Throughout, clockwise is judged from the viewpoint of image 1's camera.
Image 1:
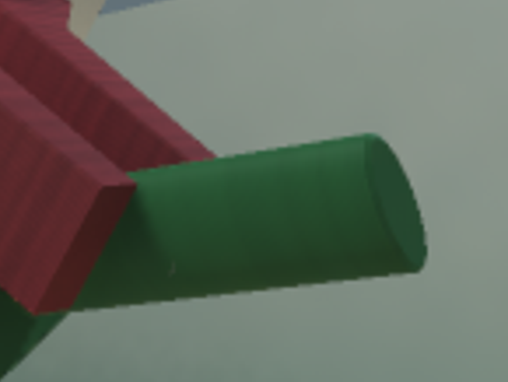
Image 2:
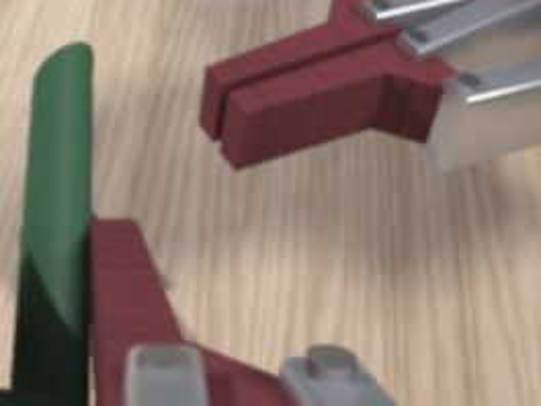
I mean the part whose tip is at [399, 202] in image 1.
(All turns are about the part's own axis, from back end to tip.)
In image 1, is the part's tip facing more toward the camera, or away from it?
toward
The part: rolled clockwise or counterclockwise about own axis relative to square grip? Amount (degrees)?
27° counterclockwise
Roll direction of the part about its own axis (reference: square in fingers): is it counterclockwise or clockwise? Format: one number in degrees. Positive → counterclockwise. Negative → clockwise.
27
